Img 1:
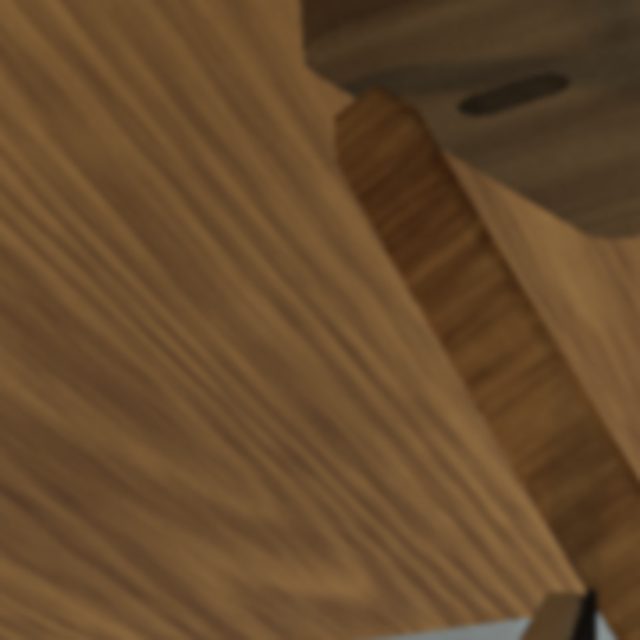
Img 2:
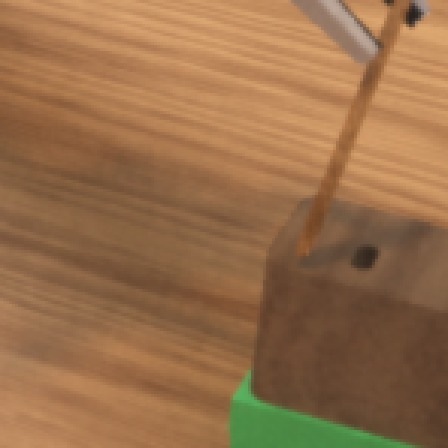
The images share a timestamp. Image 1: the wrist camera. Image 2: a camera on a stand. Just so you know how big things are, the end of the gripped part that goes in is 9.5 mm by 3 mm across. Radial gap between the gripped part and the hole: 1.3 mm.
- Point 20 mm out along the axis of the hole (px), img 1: (537, 286)
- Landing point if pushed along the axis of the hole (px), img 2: (300, 262)
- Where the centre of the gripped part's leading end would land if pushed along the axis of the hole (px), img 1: (355, 82)
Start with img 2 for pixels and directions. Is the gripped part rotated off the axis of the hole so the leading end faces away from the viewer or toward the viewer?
Toward
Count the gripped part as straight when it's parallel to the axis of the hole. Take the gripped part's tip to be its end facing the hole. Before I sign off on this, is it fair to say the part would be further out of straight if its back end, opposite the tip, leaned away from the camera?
Yes
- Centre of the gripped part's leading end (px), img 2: (301, 254)
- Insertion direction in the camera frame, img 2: [-0.10, 0.89, 0.45]
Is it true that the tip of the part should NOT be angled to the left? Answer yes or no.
yes
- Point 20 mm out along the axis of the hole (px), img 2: (376, 187)
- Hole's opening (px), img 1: (513, 95)
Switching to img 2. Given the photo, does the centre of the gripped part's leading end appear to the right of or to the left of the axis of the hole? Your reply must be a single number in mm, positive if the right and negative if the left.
-15.3
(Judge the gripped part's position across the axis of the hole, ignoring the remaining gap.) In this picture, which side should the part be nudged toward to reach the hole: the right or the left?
It should be nudged toward the right.
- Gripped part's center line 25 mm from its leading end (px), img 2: (339, 160)
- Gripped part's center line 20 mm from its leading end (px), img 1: (457, 275)
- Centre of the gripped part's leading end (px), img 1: (357, 103)
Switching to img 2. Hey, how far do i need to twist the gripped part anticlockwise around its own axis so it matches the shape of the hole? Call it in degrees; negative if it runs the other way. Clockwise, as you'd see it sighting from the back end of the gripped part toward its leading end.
+1
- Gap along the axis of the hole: 2.2 mm
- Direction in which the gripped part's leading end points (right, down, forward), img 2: [-0.35, 0.92, 0.15]
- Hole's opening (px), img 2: (365, 257)
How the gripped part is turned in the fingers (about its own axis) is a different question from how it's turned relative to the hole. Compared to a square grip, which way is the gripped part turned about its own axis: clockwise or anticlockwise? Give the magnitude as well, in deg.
19° anticlockwise
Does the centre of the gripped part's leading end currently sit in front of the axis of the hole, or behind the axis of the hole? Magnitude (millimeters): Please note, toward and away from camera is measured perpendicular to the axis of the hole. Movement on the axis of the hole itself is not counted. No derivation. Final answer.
6.9 mm in front
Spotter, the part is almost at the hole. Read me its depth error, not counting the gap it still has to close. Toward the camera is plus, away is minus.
+6.9 mm
